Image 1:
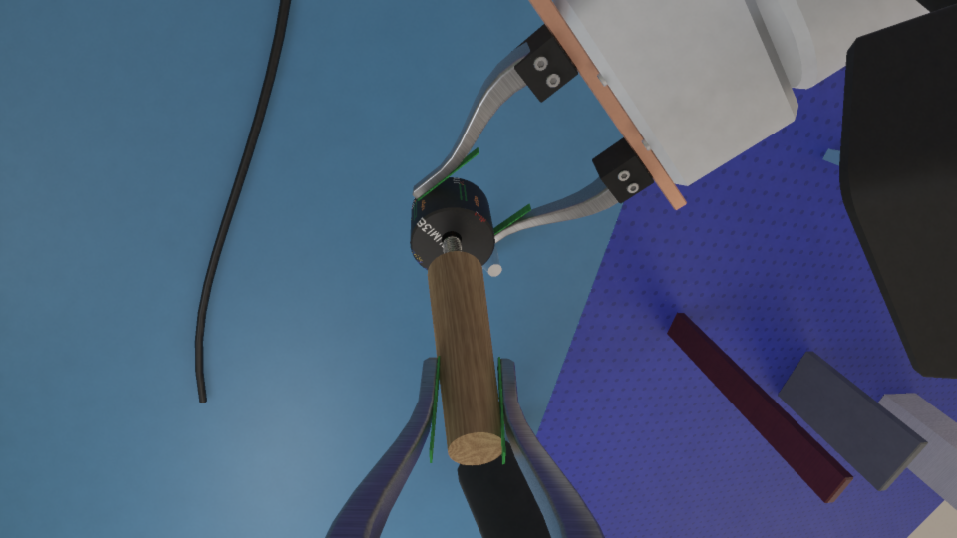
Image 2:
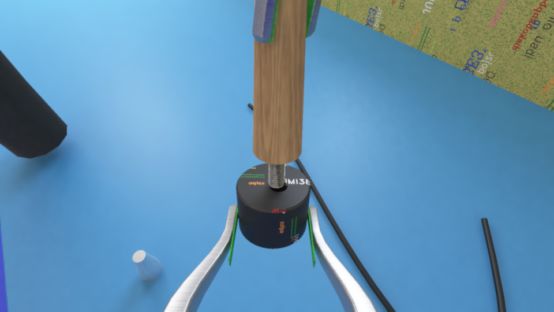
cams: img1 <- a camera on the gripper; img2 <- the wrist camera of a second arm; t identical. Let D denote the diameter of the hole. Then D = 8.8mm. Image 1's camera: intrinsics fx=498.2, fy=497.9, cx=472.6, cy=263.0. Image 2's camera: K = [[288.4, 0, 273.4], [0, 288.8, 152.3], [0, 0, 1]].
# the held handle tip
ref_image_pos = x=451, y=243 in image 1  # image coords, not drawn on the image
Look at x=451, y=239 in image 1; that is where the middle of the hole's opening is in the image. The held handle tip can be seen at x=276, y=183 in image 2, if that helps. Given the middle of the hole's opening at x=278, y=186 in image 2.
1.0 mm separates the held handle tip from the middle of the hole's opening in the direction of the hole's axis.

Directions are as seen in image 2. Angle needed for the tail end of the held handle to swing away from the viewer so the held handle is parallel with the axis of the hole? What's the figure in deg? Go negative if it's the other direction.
2
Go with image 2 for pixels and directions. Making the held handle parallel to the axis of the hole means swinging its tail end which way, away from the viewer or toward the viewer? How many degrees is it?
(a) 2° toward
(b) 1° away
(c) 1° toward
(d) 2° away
d
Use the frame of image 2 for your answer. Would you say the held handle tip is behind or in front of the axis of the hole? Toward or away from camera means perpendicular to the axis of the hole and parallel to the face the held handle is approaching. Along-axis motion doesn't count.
behind
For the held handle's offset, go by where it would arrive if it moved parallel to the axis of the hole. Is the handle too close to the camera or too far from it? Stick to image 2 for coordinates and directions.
Too far
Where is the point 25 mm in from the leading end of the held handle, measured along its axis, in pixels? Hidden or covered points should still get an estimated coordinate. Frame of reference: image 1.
x=456, y=280
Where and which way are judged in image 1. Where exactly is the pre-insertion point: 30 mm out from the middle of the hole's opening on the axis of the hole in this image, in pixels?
x=454, y=285
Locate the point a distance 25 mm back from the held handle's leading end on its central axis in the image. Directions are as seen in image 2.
x=277, y=141
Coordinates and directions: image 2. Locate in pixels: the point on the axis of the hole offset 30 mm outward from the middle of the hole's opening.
x=280, y=133
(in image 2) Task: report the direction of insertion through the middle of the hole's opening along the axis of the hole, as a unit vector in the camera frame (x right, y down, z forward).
[-0.01, 0.82, 0.57]
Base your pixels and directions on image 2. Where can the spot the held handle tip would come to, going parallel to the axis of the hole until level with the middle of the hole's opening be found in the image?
x=276, y=184
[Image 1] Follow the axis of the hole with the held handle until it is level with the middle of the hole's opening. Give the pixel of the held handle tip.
x=451, y=242
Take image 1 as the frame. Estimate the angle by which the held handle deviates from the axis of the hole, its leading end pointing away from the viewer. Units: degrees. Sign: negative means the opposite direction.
1
